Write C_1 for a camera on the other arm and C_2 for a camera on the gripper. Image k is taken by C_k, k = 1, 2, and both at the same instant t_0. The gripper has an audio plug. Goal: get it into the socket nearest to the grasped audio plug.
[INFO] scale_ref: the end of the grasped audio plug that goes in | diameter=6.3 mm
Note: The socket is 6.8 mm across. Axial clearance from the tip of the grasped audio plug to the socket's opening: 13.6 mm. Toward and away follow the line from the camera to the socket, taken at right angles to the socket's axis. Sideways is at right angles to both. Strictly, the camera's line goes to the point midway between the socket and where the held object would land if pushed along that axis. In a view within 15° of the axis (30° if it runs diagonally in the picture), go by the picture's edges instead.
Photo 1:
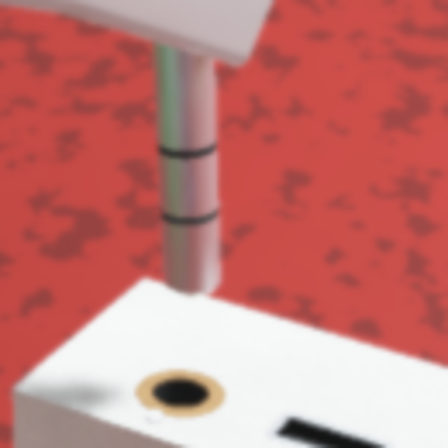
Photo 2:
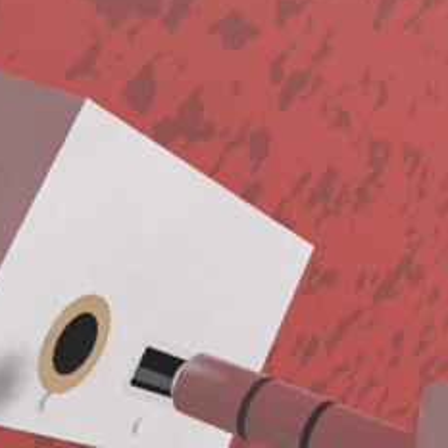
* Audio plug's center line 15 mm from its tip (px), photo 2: [306, 427]
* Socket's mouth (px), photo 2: [75, 343]
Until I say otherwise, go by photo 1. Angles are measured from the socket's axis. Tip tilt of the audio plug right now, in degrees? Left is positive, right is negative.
-4°
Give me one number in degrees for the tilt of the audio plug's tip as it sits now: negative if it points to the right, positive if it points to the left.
-4°
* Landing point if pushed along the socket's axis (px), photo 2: [81, 338]
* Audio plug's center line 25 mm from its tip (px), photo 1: [183, 69]
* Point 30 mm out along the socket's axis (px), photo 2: [319, 439]
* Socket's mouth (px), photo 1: [180, 393]
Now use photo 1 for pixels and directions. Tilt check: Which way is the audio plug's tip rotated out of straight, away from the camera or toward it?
The tip is rotated 2° toward the camera.
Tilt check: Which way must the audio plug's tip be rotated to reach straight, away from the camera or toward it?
The tip must be rotated 2° away from the camera.
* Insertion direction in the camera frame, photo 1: [-0.09, 0.80, 0.59]
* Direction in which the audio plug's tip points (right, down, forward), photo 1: [-0.01, 0.82, 0.57]
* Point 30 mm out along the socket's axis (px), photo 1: [191, 152]
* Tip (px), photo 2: [187, 379]
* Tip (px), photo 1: [192, 288]
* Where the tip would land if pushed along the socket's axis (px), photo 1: [187, 391]
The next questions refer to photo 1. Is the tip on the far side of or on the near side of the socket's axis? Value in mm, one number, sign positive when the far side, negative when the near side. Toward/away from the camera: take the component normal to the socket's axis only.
0.4
